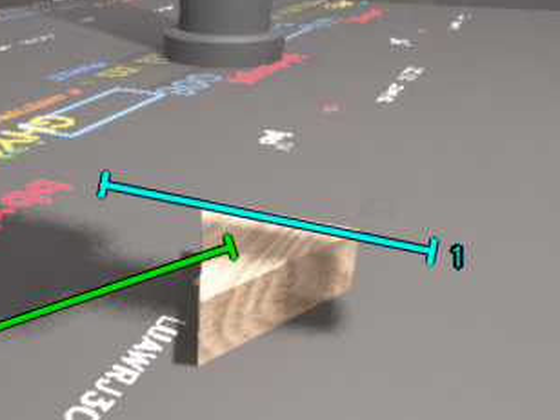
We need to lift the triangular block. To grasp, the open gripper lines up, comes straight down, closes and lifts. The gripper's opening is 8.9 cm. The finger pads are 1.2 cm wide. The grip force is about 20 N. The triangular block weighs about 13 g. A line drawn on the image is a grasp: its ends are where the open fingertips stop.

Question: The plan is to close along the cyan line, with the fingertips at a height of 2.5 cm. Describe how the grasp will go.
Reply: A finger catches its edge, and pushes it aside.
